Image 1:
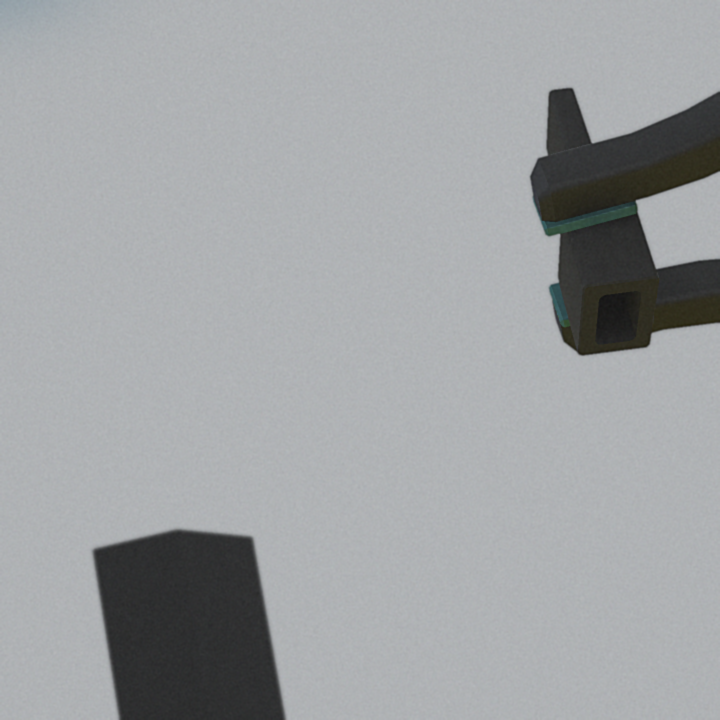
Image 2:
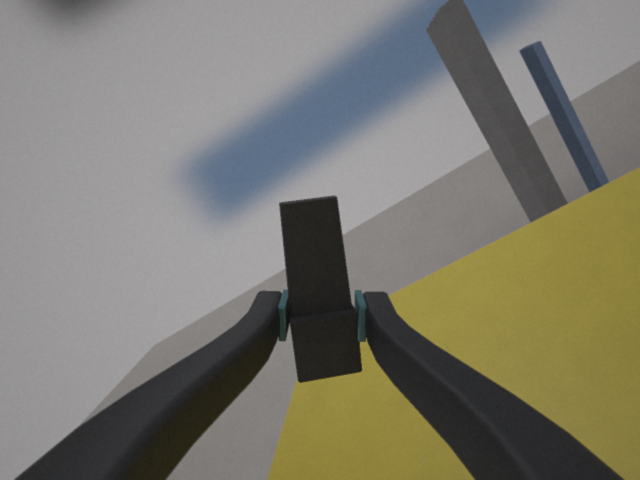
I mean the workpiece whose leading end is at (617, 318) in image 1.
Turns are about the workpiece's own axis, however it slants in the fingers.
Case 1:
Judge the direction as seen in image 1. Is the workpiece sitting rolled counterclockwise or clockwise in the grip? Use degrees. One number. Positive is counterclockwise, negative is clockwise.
-8
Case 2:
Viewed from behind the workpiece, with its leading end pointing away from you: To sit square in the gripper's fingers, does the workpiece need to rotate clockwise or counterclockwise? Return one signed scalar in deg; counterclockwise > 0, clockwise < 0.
-8
